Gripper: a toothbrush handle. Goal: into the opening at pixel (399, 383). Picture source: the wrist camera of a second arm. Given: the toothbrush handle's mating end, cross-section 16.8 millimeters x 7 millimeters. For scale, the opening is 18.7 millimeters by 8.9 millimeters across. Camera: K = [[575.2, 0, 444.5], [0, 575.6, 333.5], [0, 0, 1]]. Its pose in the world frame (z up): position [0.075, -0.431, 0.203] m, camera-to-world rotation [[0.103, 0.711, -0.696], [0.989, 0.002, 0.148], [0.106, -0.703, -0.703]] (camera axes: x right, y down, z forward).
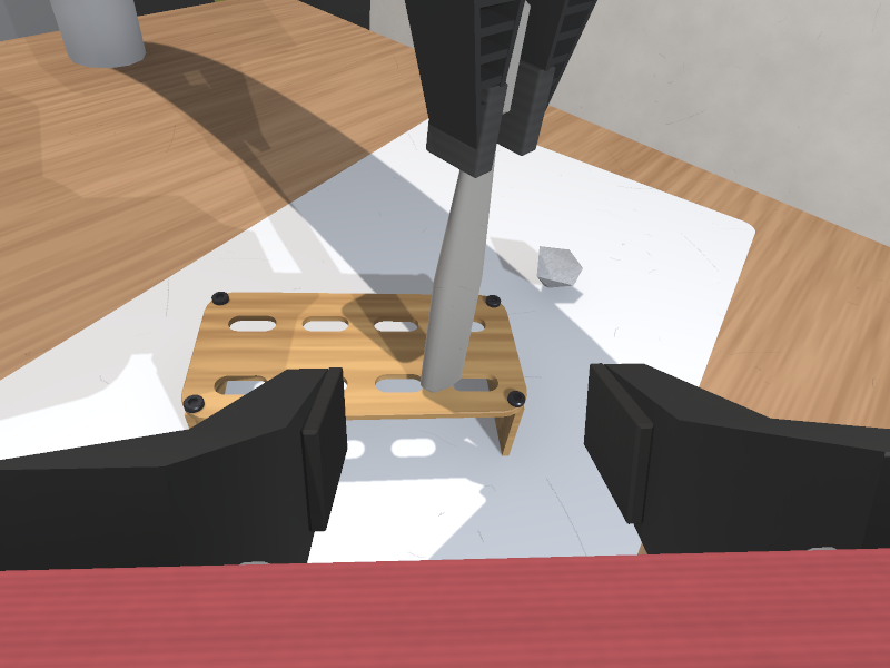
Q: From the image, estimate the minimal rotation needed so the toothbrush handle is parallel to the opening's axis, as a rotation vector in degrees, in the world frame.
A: [1, 0, 0]
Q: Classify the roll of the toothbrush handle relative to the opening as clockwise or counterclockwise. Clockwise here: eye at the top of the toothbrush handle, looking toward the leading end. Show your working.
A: Across its leading end, its midline runs from x=428, y=390 to x=451, y=381
Matched to the opening, that would run from x=426, y=385 to x=452, y=385
So it's rolled about 24° counterclockwise
Final answer: counterclockwise
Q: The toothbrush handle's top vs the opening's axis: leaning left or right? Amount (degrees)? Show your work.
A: Leading end at x=439, y=385
50 mm back along its center line: x=457, y=285
If it were straight, that would be at x=455, y=285
The difference has a component of 1.5 px right
At about 3.13 px/mm, that's 1.5 / 3.13 = 0.5 mm
Its top leans asin(0.5 / 50) = 1° that way, so its leading end points left
Final answer: right, 1°
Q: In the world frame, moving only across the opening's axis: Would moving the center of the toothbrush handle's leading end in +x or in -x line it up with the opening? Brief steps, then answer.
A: Move right ≈ -15.2 mm, along [0.16, 0.99, 0.00]
Move away from the camera ≈ -0.8 mm, along [-0.99, 0.16, 0.00]
x: -15.2 × 0.16 + -0.8 × -0.99 = -1.6 mm
Final answer: -x
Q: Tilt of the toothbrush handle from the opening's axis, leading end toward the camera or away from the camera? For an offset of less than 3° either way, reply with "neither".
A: neither
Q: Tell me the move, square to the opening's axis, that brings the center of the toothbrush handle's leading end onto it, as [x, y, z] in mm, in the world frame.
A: [-1.7, -15.2, 0.0]
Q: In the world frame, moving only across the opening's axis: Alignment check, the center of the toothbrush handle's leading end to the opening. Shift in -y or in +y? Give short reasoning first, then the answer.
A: Move right ≈ -15.2 mm, along [0.16, 0.99, 0.00]
Move away from the camera ≈ -0.8 mm, along [-0.99, 0.16, 0.00]
y: -15.2 × 0.99 + -0.8 × 0.16 = -15.2 mm
Final answer: -y
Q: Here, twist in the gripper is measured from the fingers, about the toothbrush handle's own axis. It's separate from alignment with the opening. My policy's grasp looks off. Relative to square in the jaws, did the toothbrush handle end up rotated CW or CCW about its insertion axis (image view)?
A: CW
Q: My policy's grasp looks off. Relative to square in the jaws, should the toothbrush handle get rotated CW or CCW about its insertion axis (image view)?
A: CCW
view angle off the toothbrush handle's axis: 40°
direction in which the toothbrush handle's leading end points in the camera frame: [-0.12, 0.70, 0.70]
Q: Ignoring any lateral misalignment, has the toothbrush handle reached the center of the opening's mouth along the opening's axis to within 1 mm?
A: yes
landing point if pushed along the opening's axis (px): x=439, y=386
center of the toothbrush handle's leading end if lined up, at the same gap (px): x=399, y=382
